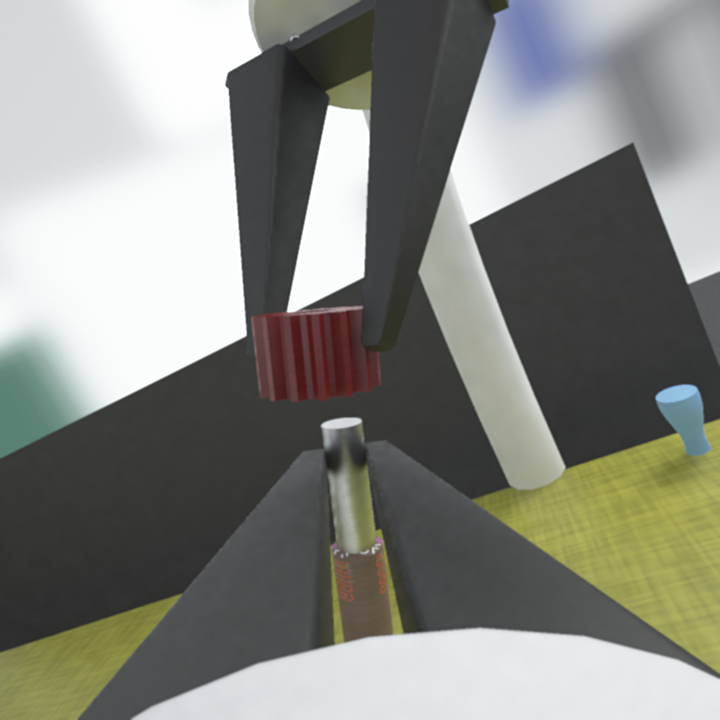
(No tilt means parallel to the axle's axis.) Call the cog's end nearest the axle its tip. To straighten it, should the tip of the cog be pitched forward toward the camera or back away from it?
The tip should be pitched forward toward the camera.
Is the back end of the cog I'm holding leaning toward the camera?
Yes.
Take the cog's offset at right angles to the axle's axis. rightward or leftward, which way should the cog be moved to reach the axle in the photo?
rightward
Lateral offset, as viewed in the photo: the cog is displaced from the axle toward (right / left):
Left
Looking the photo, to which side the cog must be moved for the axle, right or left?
Right
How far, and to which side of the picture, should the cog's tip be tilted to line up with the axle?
2.1° to the right
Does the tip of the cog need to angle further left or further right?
Further right
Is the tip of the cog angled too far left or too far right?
Too far left
